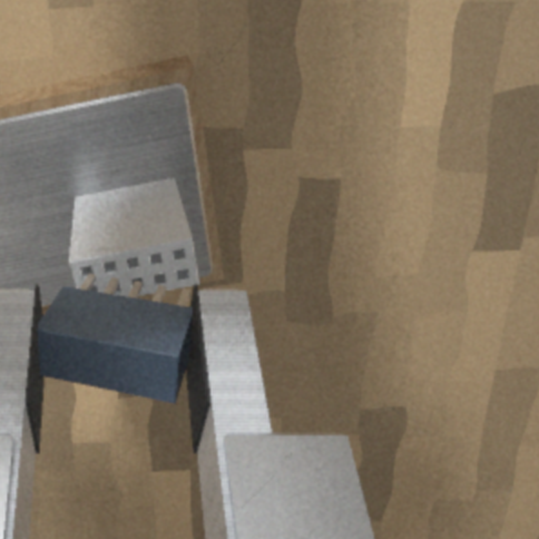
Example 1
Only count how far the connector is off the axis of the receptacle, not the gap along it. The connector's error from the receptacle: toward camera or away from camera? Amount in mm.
Away from camera, 1.9 mm.
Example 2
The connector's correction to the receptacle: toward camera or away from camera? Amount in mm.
Toward camera, 1.9 mm.
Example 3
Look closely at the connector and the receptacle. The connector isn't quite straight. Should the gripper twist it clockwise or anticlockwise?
anticlockwise
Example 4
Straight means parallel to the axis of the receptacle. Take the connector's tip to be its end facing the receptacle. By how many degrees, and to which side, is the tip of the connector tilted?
18° to the right
